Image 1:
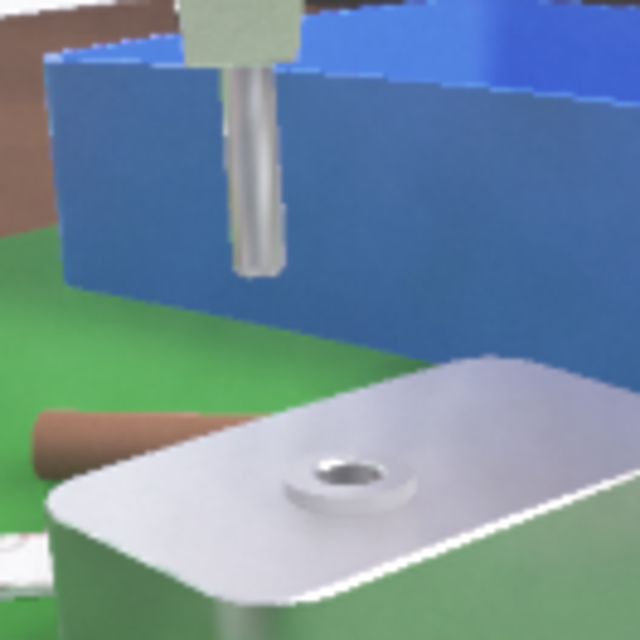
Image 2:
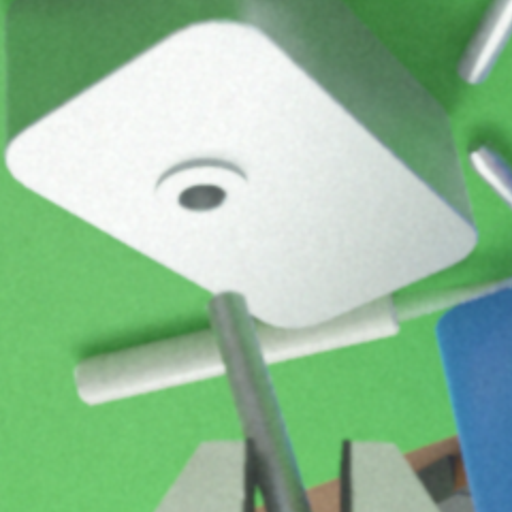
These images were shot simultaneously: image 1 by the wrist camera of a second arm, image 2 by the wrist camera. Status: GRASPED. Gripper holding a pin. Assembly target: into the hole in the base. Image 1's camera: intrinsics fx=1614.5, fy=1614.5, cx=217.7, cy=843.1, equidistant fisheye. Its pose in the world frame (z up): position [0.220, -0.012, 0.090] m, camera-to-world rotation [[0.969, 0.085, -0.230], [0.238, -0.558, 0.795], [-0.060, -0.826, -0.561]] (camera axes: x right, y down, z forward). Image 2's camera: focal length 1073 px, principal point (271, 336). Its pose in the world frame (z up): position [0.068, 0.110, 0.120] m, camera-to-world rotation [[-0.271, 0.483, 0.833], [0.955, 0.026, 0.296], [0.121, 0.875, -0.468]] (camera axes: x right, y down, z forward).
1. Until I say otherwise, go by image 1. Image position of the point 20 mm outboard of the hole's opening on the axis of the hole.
(343, 291)
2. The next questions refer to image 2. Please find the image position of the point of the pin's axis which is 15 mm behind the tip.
(254, 397)
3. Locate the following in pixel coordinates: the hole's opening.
(202, 198)
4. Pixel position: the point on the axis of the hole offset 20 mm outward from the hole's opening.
(215, 316)
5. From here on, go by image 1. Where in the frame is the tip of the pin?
(260, 275)
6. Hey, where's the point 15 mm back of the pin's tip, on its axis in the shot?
(250, 130)
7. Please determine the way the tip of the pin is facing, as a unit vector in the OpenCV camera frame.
[0.07, 0.90, 0.43]
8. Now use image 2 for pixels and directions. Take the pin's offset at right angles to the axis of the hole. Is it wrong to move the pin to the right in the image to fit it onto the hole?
Yes
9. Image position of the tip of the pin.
(224, 296)
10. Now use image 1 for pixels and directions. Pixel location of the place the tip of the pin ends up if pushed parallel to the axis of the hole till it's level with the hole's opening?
(270, 472)
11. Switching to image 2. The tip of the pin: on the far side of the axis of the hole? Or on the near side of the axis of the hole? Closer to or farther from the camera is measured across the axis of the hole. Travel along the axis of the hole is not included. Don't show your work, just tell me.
near side
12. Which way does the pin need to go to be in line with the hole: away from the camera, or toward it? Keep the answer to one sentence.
It needs to go away from the camera.
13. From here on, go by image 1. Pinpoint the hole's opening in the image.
(348, 472)
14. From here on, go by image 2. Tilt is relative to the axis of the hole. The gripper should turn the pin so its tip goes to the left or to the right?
So the tip goes to the right.
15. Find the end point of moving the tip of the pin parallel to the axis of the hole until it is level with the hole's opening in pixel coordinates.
(208, 162)
